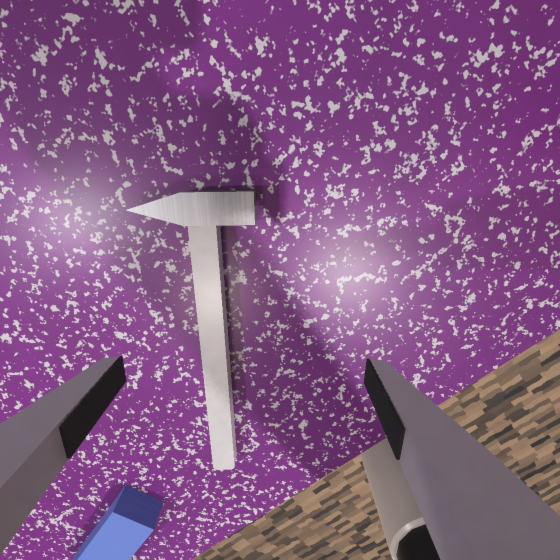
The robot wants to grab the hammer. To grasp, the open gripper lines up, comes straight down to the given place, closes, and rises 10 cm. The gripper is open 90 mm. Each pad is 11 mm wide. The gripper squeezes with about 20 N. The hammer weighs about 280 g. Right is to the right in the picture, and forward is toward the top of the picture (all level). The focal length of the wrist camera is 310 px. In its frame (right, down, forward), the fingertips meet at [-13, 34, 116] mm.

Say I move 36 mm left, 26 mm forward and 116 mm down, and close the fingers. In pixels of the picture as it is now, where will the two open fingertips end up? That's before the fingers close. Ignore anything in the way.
[143, 239] and [272, 241]

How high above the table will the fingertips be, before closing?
12 mm

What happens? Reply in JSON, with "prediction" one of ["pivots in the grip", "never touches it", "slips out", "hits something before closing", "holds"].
{"prediction": "holds"}
